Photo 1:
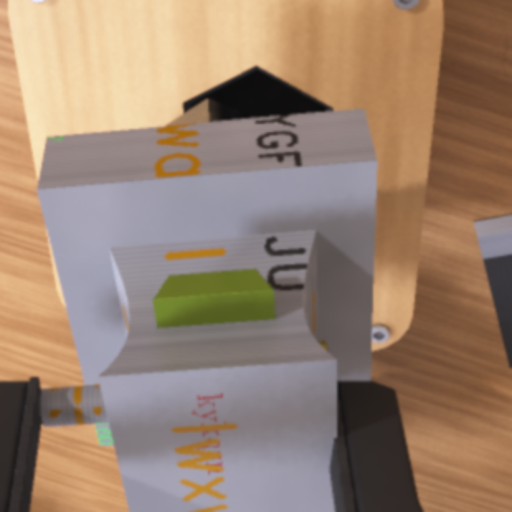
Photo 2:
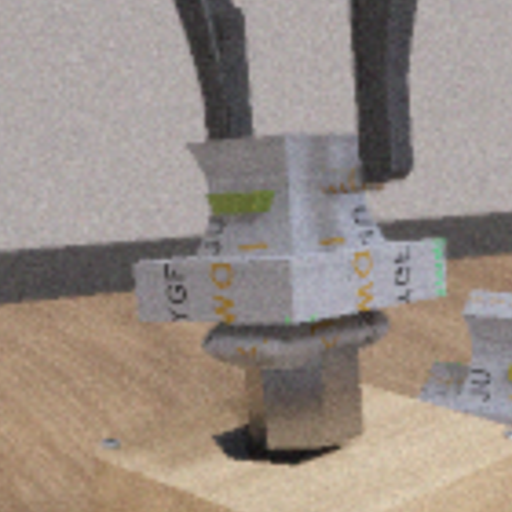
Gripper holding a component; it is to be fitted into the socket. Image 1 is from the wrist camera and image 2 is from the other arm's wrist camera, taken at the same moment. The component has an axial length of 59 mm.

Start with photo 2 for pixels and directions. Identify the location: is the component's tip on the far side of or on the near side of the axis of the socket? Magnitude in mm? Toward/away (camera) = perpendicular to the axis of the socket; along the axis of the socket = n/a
3.2 mm to the near side
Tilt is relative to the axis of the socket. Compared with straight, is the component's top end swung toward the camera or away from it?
The top end is swung away from the camera.
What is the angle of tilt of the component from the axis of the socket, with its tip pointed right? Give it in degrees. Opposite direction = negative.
6
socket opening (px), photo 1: (257, 143)
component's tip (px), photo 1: (214, 158)
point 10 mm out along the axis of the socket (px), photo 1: (249, 177)
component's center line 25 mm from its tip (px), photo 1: (218, 260)
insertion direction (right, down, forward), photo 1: [0.19, -0.62, 0.76]
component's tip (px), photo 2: (306, 438)
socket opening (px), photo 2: (276, 442)
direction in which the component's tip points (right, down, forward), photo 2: [0.06, 0.98, 0.16]
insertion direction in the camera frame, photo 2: [-0.05, 0.95, 0.32]
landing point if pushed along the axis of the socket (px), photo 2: (306, 448)
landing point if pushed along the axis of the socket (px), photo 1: (216, 151)
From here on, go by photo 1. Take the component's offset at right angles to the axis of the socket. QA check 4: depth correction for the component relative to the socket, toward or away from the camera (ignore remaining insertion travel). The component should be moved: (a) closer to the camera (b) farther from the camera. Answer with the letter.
a
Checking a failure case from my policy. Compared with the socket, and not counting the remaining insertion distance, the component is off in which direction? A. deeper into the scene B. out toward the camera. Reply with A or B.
A
